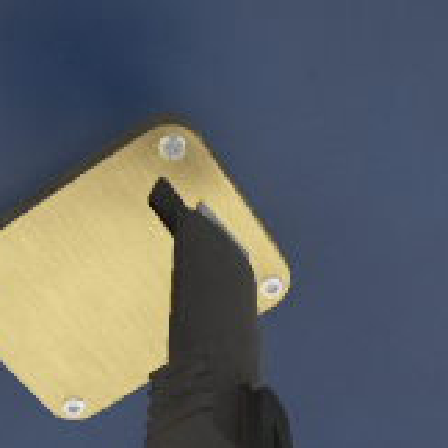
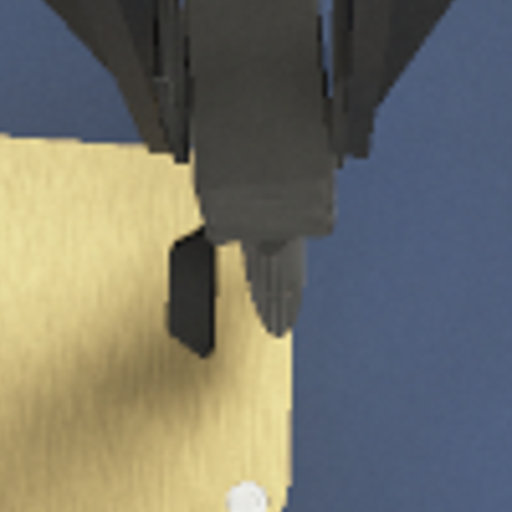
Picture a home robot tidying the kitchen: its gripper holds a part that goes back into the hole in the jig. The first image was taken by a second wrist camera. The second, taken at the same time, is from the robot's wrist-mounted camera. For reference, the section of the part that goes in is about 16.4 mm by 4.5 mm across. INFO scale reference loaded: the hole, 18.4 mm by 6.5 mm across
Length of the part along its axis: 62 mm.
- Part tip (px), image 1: (217, 232)
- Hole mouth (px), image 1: (174, 214)
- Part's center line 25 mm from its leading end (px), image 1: (217, 312)
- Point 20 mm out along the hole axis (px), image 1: (186, 259)
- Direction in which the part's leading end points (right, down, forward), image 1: [0.00, -0.66, 0.75]
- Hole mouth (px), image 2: (192, 289)
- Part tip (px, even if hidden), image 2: (273, 254)
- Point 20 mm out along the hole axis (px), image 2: (212, 252)
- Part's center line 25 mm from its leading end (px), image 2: (268, 198)
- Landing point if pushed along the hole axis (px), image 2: (250, 288)
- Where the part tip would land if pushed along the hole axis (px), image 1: (203, 192)
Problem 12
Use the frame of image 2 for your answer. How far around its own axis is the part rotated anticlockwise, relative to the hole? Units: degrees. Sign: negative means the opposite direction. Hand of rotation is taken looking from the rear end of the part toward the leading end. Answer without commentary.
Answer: +6
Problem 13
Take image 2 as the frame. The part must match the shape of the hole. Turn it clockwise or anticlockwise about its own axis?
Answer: Clockwise
